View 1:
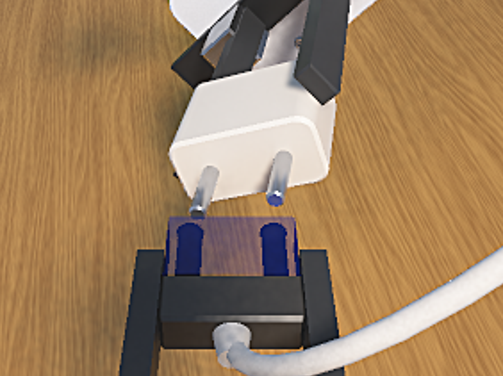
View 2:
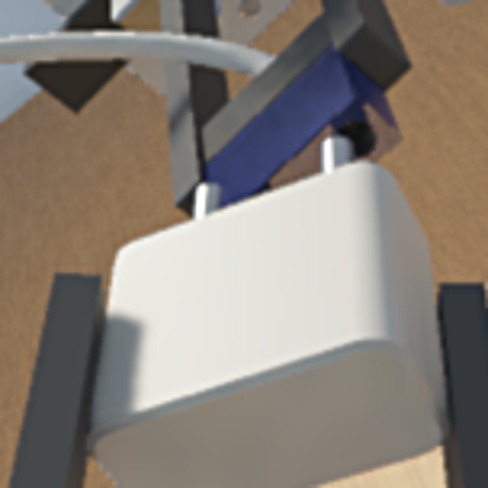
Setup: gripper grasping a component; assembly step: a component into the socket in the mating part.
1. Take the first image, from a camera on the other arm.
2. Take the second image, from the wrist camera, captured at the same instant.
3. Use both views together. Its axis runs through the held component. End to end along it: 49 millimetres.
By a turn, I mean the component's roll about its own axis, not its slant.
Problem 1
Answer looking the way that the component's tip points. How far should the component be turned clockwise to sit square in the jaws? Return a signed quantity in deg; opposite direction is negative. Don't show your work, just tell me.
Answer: 26
